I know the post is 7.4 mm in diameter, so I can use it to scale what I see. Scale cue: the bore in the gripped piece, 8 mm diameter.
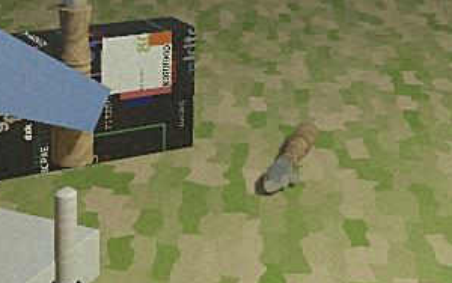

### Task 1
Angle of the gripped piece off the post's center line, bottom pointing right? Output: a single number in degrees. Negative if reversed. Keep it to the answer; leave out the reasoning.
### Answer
-1
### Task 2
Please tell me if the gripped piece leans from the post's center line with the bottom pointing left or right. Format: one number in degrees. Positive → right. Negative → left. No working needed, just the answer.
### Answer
-1
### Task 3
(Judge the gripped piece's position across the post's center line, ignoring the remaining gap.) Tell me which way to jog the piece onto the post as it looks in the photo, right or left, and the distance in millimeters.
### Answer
Left, 2.2 millimeters
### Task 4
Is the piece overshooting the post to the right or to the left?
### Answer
right
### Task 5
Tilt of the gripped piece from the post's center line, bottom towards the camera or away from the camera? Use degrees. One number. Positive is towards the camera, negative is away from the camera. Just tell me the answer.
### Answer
-2
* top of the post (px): [65, 190]
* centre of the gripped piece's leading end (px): [72, 159]
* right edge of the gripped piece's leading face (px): [92, 159]
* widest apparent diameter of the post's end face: 17 px
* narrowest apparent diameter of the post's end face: 6 px
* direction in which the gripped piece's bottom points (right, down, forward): [-0.06, 0.96, 0.28]
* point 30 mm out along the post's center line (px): [65, 102]
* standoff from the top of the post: 10.9 mm
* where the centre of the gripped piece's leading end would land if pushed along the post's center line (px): [72, 191]
